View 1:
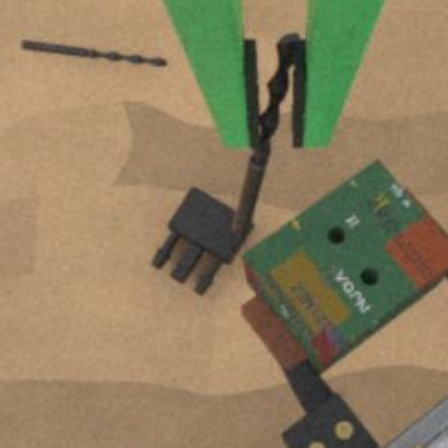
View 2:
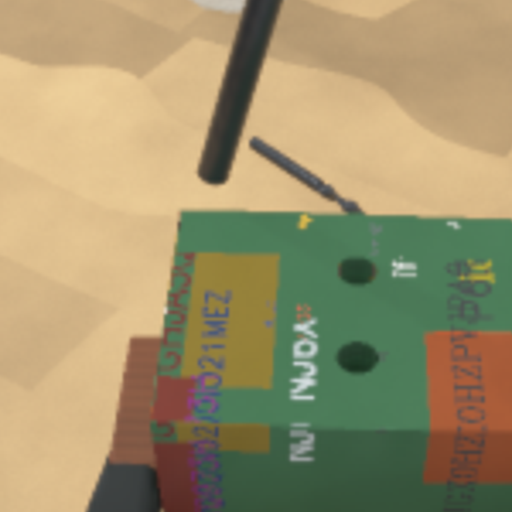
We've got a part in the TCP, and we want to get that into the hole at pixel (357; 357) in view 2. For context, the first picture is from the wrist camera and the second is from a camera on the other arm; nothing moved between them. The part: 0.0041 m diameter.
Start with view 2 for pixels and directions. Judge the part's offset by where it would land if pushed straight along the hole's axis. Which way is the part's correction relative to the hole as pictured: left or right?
Right

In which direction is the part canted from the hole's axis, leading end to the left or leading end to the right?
left

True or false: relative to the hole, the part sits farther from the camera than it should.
True

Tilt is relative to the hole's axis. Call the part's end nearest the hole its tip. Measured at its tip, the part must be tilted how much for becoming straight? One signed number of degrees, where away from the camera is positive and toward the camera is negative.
+3°
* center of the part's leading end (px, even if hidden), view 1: (240, 229)
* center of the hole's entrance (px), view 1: (369, 276)
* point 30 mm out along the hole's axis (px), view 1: (386, 239)
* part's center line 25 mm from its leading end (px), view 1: (255, 172)
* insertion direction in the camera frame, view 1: [-0.02, 0.28, 0.96]
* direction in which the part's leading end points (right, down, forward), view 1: [-0.19, 0.46, 0.87]
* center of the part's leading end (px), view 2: (212, 177)
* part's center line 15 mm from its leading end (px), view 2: (240, 78)
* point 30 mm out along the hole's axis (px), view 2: (372, 137)
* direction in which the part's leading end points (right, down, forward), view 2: [-0.30, 0.69, 0.66]
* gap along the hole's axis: 0.6 mm
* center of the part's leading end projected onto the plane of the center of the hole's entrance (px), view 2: (212, 180)
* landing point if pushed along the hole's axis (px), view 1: (241, 230)

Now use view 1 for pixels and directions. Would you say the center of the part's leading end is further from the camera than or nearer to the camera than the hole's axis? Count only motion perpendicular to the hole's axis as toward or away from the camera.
further

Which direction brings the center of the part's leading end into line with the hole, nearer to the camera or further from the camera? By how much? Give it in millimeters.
8.2 mm nearer
